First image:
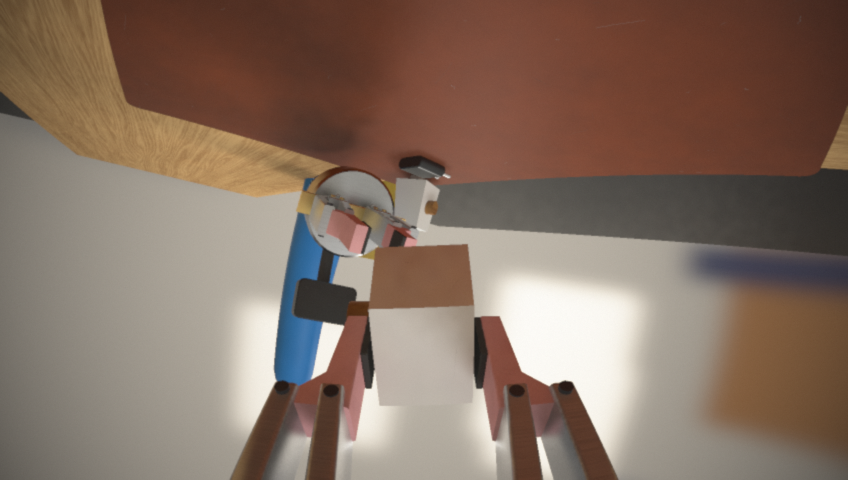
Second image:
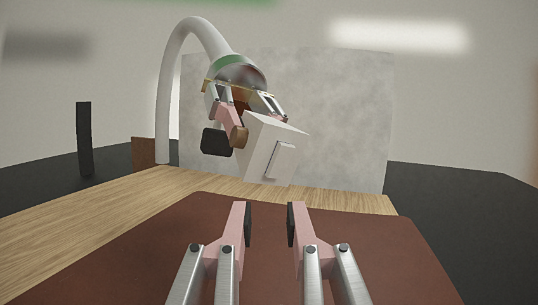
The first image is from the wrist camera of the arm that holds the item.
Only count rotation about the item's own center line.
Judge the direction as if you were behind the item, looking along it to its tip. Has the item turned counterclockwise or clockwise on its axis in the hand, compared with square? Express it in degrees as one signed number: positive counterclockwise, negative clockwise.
2
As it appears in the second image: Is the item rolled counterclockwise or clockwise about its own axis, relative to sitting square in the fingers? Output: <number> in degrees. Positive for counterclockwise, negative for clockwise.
-2
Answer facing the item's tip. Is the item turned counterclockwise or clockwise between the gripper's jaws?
clockwise
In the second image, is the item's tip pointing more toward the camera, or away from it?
toward
